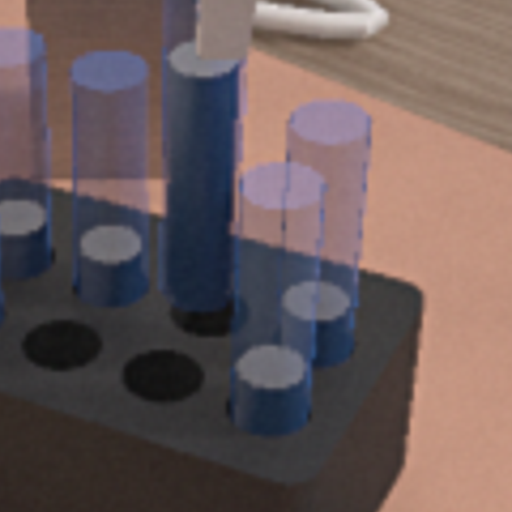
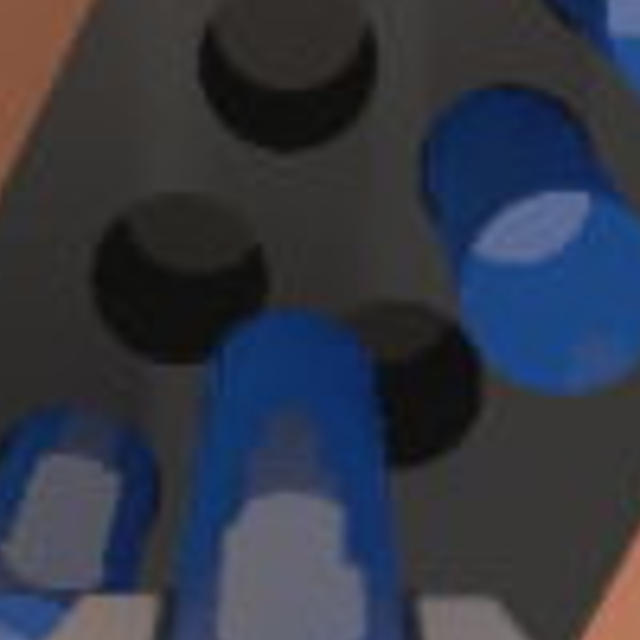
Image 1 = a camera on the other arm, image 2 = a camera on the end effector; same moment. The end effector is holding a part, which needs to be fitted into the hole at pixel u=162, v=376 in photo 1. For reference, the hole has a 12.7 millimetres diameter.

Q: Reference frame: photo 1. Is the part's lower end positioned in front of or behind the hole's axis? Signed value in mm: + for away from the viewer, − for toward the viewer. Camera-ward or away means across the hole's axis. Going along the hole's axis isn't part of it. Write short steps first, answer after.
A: Photo 1: tip at (198,291), hole at (162,376)
Photo 2: tip at (290,389), hole at (179,279)
Let g be the gap along the axis, d the offset away from photo 1's camera, and s the offset to the right in photo 1
s ≈ 5.1 mm
In photo 1 it looks 13.1 mm out along the axis: 0.76 g + 0.65 d - 0.01 s = 13.1
In photo 2 it looks 8.9 mm across the axis (right is positive): 0.99 d + 0.17 s = 8.9
Solving: g = 10.4 mm, d = 8.1 mm
Answer: 8.1
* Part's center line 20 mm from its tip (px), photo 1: (201,183)
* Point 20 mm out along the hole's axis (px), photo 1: (164,272)
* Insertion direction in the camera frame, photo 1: [0.10, 0.76, 0.64]
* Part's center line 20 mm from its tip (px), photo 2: (289,470)
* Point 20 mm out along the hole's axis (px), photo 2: (165,343)
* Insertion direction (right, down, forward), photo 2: [0.00, -0.19, 0.98]
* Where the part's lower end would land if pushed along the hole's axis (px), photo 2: (290,354)
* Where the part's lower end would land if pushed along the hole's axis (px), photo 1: (196,342)
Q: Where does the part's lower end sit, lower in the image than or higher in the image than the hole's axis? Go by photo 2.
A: Lower
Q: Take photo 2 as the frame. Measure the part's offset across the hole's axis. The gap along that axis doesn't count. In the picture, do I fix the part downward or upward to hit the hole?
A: Fix it upward in the picture.
